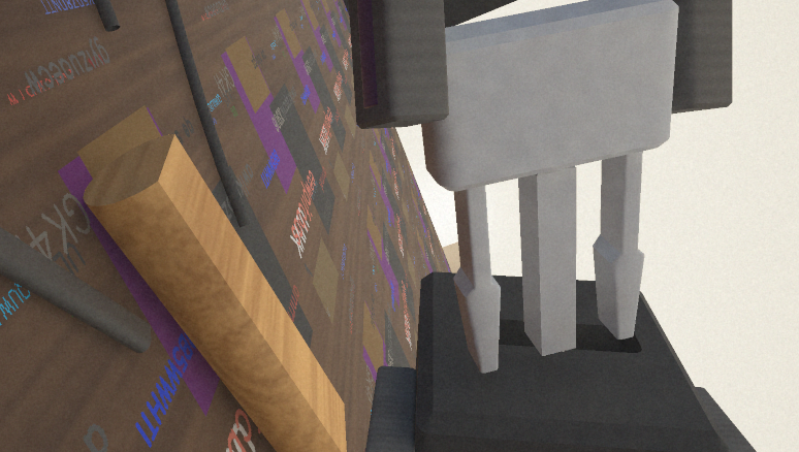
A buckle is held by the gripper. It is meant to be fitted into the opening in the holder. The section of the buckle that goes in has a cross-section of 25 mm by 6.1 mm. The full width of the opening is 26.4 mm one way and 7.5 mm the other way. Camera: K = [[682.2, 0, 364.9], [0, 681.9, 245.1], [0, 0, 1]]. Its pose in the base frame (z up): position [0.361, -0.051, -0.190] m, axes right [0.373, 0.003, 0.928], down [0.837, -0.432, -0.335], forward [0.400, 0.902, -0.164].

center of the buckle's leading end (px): [549, 342]
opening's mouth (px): [551, 334]
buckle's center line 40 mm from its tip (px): [543, 63]
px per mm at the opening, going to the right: 6.6
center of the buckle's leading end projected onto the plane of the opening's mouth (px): [545, 368]
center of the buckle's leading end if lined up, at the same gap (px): [555, 309]
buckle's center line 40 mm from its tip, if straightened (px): [595, 55]
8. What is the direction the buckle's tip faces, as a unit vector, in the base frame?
[0.97, 0.05, -0.23]
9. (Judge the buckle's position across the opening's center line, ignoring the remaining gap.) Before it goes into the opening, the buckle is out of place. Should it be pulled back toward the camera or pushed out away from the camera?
Pushed out
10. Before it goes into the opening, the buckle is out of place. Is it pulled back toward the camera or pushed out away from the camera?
Pulled back
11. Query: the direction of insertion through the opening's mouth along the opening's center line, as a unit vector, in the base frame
[0.92, 0.00, -0.39]
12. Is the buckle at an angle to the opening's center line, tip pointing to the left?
no
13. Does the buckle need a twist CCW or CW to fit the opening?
It needs a 16° twist CW.
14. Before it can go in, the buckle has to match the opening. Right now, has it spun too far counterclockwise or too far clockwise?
counterclockwise
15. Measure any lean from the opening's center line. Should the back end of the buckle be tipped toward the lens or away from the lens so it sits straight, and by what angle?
Away from the lens, 6°
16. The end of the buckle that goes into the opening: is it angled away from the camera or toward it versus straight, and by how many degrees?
Away from the camera, 6°
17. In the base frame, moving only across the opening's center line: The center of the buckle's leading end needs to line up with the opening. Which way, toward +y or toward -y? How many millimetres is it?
+y, 9.1 mm
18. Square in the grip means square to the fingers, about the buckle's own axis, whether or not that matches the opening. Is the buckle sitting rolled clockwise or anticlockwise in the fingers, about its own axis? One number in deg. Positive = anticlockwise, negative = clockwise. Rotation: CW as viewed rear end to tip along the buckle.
-9
